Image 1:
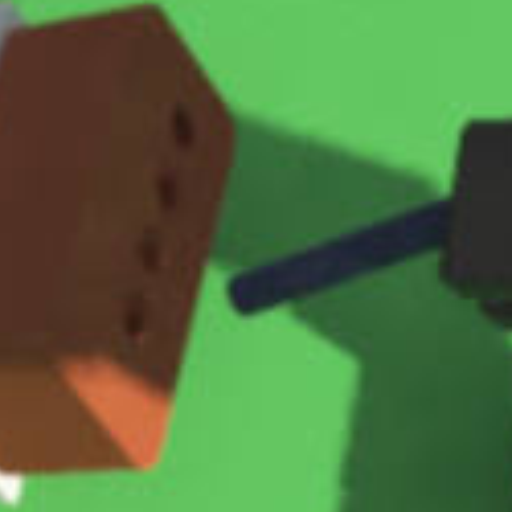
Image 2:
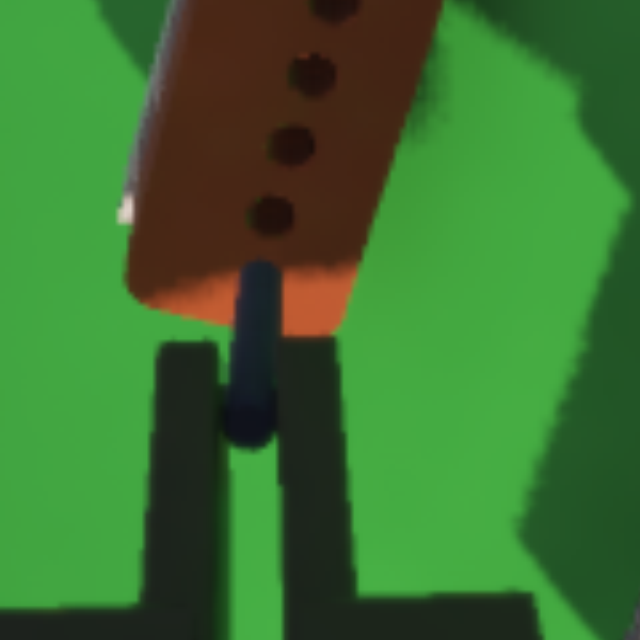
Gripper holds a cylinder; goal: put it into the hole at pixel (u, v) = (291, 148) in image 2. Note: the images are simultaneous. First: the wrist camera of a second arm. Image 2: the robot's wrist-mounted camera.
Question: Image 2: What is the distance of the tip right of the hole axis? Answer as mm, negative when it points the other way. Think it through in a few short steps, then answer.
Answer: Tip at (261, 280), hole at (291, 148)
Gap along the axis ≈ 11.6 mm
Pushed straight in, it lands at (260, 215)
Its miss has a component of 32.7 px left
Scale that way ≈ 9.37 px/mm
Offset = 32.7 / 9.37 = 3.5 mm
Answer: -3.5
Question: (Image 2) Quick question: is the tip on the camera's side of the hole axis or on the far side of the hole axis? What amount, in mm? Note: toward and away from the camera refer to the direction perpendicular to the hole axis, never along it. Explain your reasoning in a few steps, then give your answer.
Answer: Image 2: tip at (261, 280), hole at (291, 148)
Image 1: tip at (234, 299), hole at (152, 251)
Let g be the gap along the axis, d the offset away from image 2's camera, and s the offset to the right in image 2
s ≈ -3.5 mm
In image 2 it looks 12.8 mm out along the axis: 0.5 g + 0.87 d + 0.02 s = 12.8
In image 1 it looks 7.3 mm out along the axis: 0.89 g - 0.19 d + 0.41 s = 7.3
Solving: g = 11.6 mm, d = 8.2 mm
Answer: 8.2 mm to the far side
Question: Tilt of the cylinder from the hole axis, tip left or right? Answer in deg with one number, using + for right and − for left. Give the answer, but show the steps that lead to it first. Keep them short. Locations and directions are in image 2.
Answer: Tip at (261, 280)
30 mm back along its center line: (250, 412)
If it were straight, that would be at (261, 499)
The difference has a component of 9.5 px left
At about 12.3 px/mm, that's 9.5 / 12.3 = 0.8 mm
Its back end leans asin(0.8 / 30) = 2° that way, so its tip points right
Answer: 2
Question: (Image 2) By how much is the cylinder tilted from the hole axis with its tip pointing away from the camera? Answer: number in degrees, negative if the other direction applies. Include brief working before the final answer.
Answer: Tip at (261, 280)
30 mm back along its center line: (250, 412)
If it were straight, that would be at (261, 499)
The difference has a component of 77.8 px towards the camera
At about 10.24 px/mm, that's 77.8 / 10.24 = 7.6 mm
Its back end leans asin(7.6 / 30) = 15° that way, so its tip points away from the camera
Answer: 15
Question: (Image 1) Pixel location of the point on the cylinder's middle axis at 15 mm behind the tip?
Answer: (372, 248)
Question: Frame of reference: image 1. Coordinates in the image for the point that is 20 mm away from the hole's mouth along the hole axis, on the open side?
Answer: (332, 230)
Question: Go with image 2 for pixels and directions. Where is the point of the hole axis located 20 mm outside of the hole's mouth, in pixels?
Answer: (296, 258)
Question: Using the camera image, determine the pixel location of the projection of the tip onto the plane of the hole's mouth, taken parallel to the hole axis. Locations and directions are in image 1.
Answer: (130, 309)
